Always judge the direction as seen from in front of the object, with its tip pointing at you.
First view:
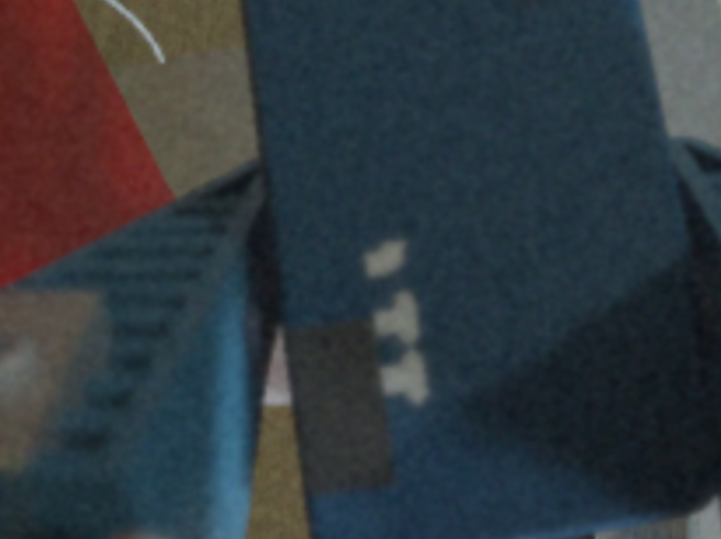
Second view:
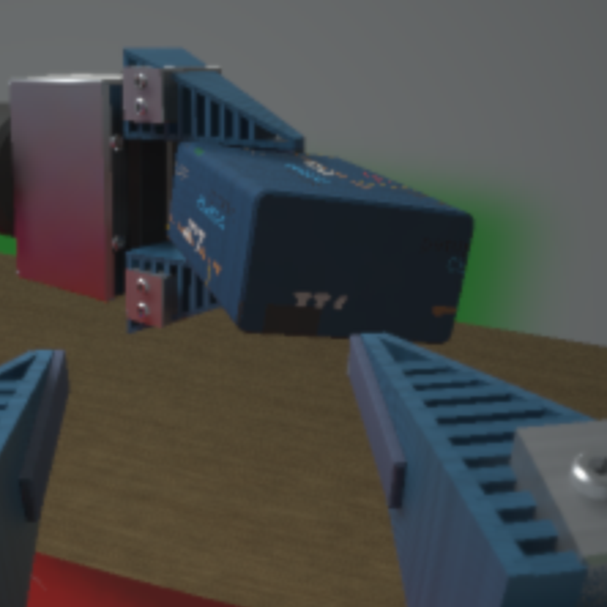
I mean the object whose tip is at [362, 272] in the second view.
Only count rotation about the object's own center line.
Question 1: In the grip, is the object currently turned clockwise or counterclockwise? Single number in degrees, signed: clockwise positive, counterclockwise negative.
7
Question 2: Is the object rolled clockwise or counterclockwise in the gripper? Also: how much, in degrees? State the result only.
clockwise, 7 deg
